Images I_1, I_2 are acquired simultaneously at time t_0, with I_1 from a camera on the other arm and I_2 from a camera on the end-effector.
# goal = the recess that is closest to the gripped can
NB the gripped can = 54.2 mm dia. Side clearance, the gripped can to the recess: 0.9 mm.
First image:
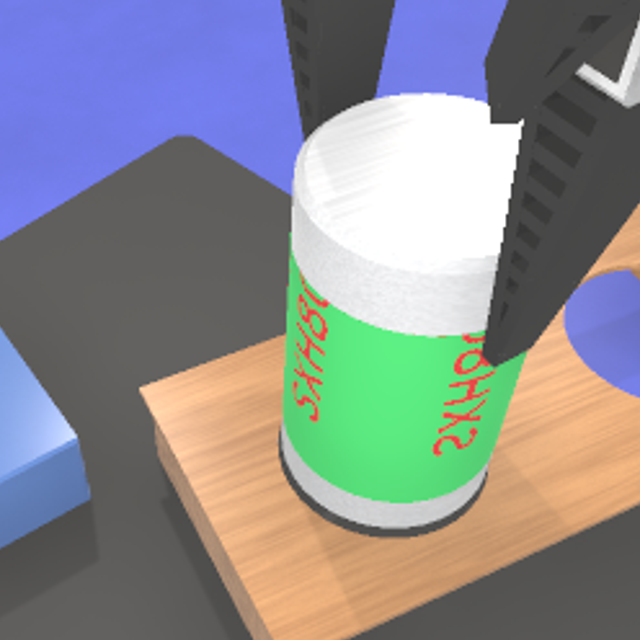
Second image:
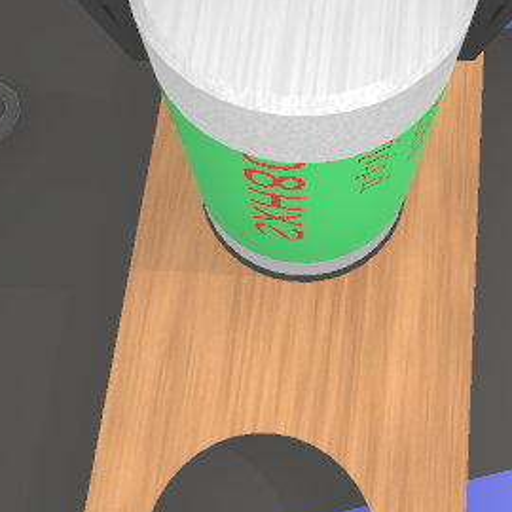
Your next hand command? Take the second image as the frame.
It's lined up and straight, so push it straight in.
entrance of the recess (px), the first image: (382, 446)
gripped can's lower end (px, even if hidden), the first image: (383, 443)
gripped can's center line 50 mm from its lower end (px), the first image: (407, 314)
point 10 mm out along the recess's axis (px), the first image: (386, 424)
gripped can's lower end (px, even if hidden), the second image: (303, 180)
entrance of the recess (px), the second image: (303, 182)
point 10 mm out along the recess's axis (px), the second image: (303, 168)
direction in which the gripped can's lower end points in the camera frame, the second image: [0.00, 0.29, 0.96]
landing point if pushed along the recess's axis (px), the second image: (303, 182)
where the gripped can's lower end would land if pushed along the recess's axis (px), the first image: (382, 446)
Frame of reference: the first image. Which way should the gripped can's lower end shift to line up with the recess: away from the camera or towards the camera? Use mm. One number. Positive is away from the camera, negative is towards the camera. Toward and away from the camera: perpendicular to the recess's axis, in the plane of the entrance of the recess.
0.0
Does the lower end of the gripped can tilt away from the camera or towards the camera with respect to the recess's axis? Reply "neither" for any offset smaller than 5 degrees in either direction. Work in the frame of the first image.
neither
